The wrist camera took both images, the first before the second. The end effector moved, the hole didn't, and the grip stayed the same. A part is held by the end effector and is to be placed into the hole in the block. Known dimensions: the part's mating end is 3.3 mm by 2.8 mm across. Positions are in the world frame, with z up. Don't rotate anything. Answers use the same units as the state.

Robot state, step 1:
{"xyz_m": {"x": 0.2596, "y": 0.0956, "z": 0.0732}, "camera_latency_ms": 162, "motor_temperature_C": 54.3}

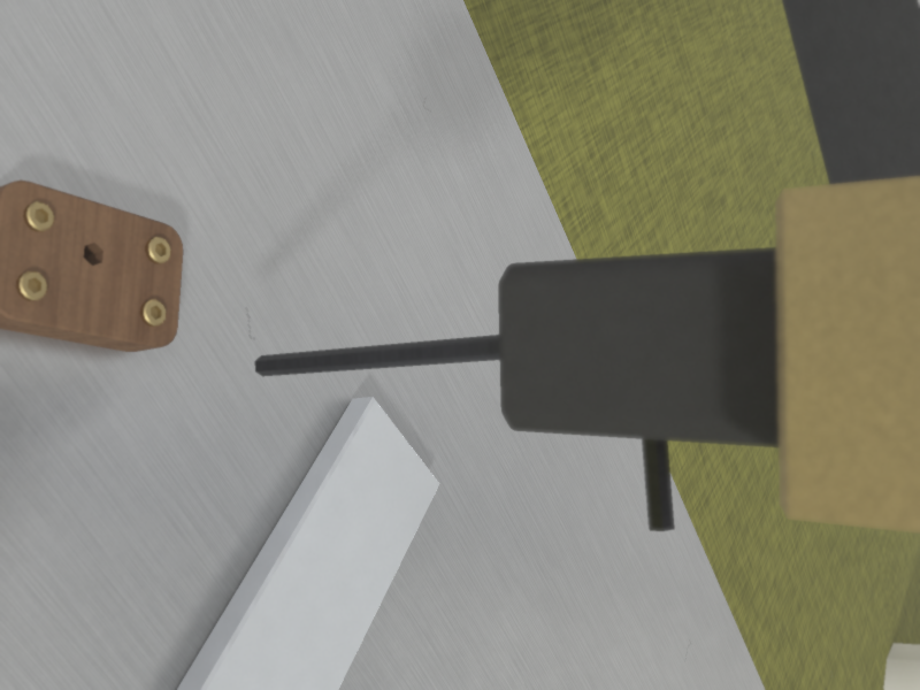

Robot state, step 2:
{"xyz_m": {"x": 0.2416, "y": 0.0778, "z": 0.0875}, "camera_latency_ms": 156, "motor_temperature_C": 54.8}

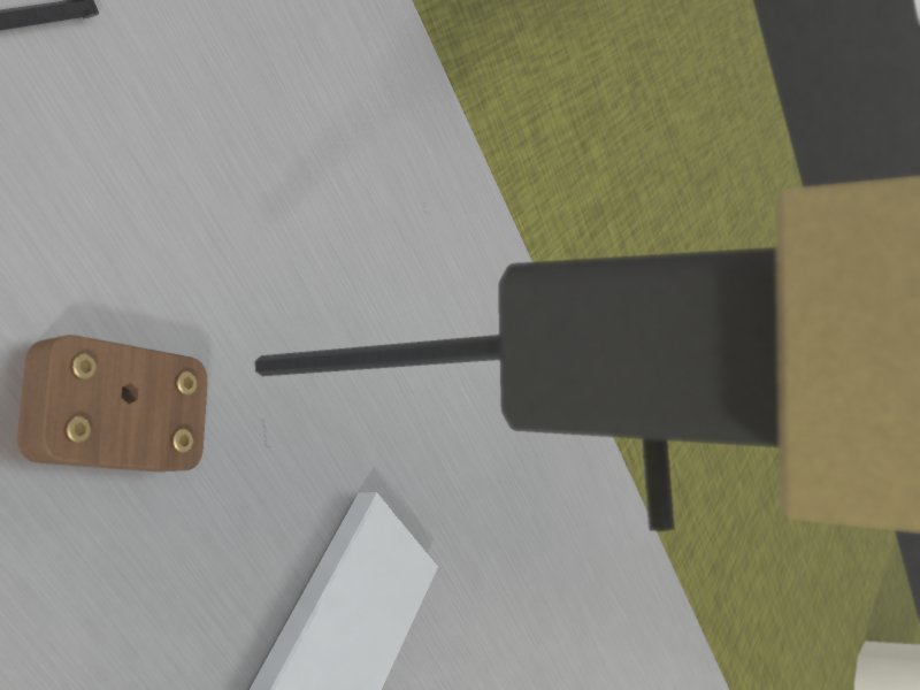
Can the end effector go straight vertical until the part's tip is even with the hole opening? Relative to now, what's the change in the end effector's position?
{"x": 0.0000, "y": 0.0000, "z": -0.0299}
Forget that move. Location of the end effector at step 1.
{"x": 0.2596, "y": 0.0956, "z": 0.0732}
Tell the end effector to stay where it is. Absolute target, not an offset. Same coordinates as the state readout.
{"x": 0.2416, "y": 0.0778, "z": 0.0875}
